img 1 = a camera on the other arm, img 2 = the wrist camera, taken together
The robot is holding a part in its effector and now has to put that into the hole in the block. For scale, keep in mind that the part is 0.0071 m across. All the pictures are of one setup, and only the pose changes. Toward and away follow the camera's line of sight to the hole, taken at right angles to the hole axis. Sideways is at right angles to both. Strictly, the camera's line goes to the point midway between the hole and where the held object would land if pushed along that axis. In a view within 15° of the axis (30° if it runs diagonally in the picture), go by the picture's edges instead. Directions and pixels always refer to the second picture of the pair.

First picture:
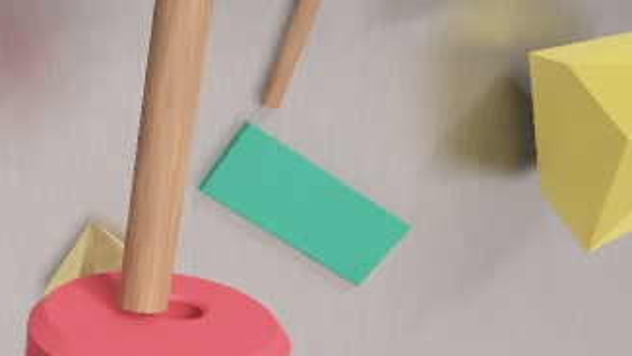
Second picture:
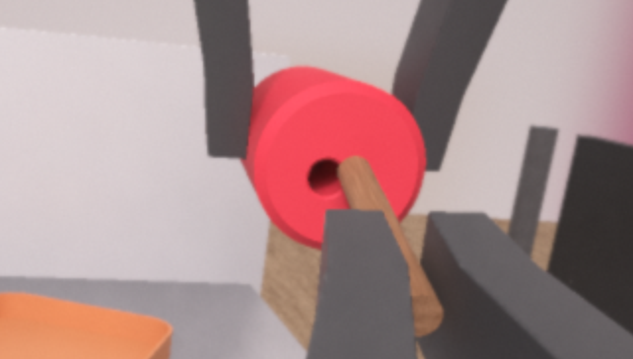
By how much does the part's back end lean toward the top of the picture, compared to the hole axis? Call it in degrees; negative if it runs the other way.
-10

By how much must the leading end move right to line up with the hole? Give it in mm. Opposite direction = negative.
-5.6

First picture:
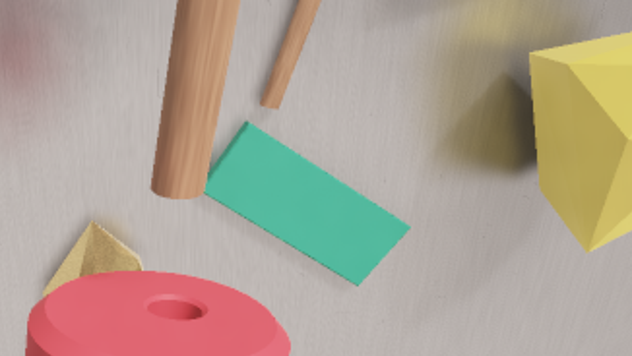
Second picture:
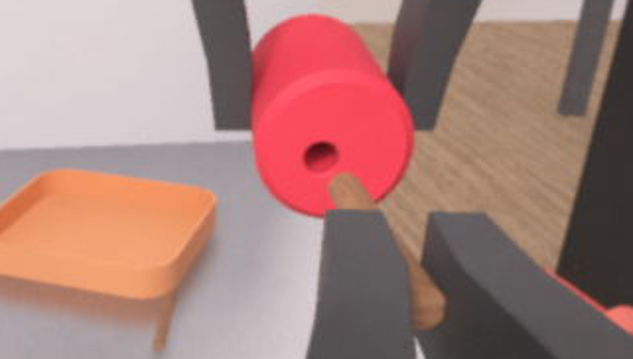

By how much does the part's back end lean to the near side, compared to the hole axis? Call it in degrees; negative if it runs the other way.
+6

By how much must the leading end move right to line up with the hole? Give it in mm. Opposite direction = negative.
-2.6
